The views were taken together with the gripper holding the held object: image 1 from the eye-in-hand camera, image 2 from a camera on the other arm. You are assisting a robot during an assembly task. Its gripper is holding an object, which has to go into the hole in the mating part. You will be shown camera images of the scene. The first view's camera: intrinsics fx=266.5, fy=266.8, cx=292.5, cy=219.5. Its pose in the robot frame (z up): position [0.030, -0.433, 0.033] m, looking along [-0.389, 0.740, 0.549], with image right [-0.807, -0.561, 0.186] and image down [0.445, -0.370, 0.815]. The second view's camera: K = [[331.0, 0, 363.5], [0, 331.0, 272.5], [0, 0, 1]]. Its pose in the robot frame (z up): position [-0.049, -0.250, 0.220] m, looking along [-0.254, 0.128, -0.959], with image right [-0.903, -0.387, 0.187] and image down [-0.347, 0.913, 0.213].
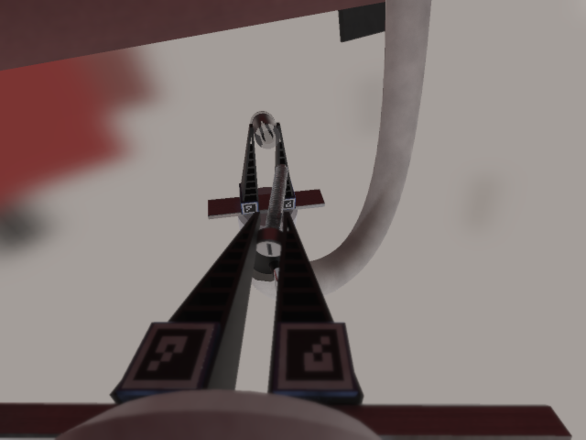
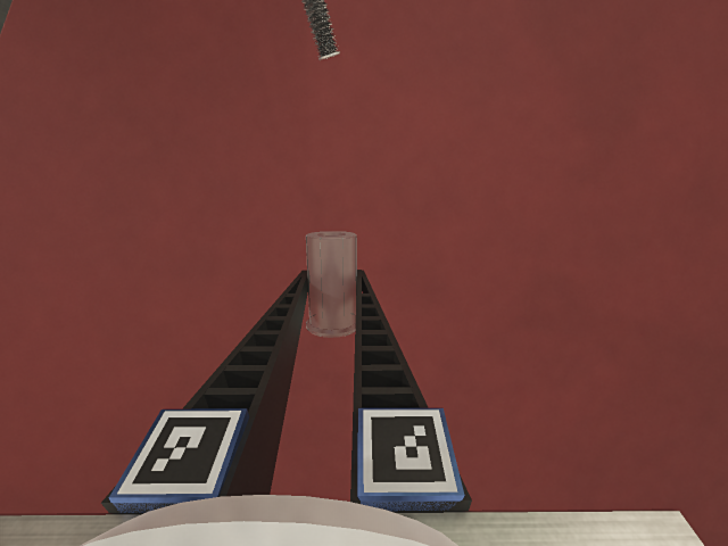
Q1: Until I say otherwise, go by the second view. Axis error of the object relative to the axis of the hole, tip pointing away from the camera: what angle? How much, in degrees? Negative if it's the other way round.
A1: +18

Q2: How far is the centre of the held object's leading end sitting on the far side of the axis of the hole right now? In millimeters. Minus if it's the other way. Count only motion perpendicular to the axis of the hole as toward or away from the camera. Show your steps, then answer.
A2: The second view: tip at [329, 57], hole at [331, 234]
The first view: tip at [281, 169], hole at [267, 136]
Let g be the gap along the axis, d the offset away from the second view's camera, and s the offset to the right in the second view
s ≈ 0.9 mm
In the second view it looks 59.5 mm out along the axis: 0.99 g + 0.14 d = 59.5
In the first view it looks 20.3 mm out along the axis: 0.3 g - 0.92 d + 0.24 s = 20.3
Solving: g = 60.4 mm, d = -2.1 mm
Answer: -2.1

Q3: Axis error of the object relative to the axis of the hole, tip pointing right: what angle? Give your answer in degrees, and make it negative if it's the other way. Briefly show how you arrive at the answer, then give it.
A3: Tip at [329, 57]
10 mm back along its center line: [319, 21]
If it were straight, that would be at [328, 23]
The difference has a component of 9.0 px left
At about 3.09 px/mm, that's 9.0 / 3.09 = 2.9 mm
Its rear end leans asin(2.9 / 10) = 17° that way, so its tip points right
Answer: +17

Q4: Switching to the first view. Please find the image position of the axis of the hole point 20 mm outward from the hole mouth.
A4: [271, 145]

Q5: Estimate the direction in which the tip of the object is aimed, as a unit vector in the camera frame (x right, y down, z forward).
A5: [0.08, -0.79, 0.61]

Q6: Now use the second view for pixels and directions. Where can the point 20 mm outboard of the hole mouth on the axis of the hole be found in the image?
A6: [330, 181]

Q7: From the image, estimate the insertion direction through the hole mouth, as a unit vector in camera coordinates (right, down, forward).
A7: [0.00, 0.97, 0.26]

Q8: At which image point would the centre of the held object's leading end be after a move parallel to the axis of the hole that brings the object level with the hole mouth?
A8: [333, 235]

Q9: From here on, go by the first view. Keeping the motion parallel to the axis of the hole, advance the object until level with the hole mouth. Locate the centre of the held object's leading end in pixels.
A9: [269, 138]
